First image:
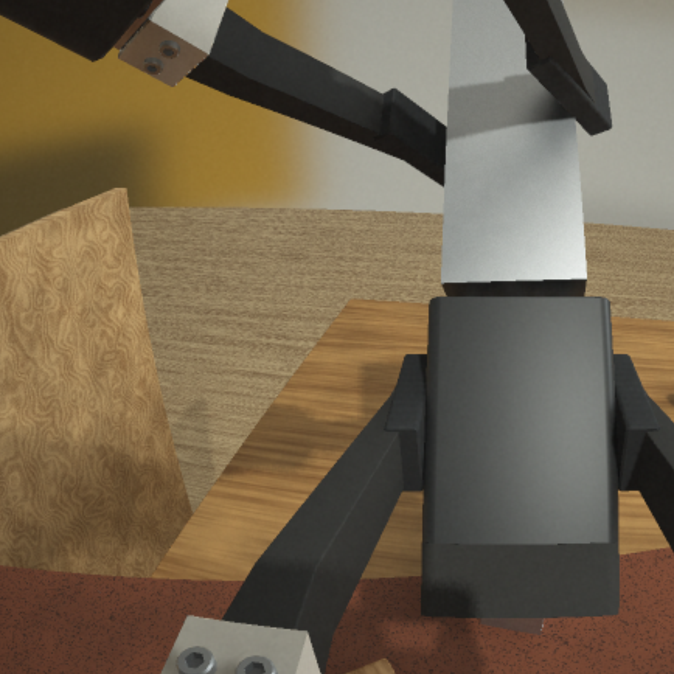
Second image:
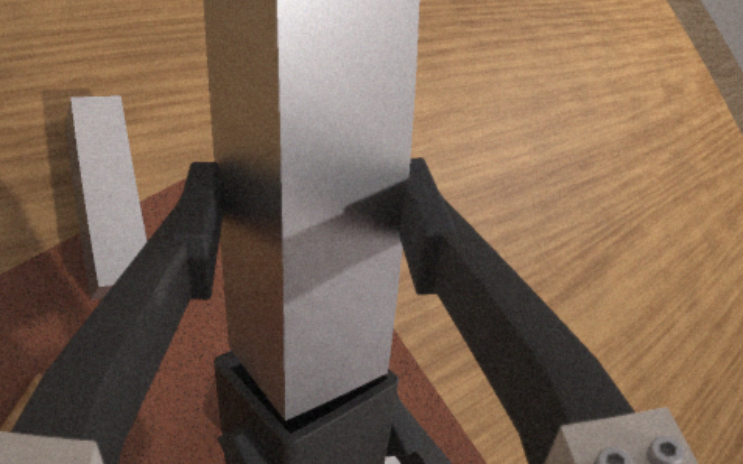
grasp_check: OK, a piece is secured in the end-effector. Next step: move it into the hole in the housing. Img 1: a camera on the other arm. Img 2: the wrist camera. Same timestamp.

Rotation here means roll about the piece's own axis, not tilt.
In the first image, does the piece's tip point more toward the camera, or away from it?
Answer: toward
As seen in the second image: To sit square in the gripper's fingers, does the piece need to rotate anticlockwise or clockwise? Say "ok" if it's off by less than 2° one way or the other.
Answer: clockwise
